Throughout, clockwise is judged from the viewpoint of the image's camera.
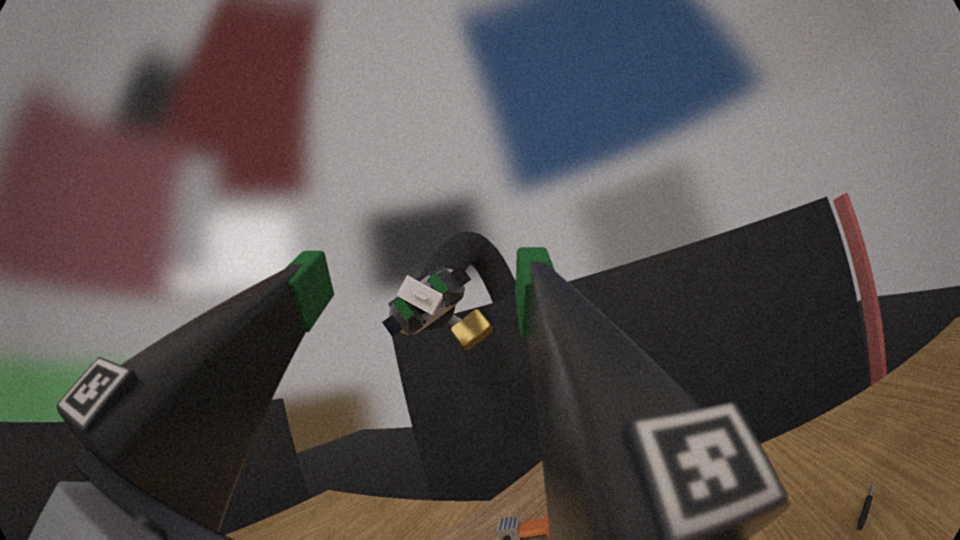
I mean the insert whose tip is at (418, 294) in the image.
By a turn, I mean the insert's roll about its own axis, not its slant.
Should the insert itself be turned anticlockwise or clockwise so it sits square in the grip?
clockwise
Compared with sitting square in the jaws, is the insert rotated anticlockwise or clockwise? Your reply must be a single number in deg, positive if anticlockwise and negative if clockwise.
25.9
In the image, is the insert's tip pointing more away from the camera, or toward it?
toward
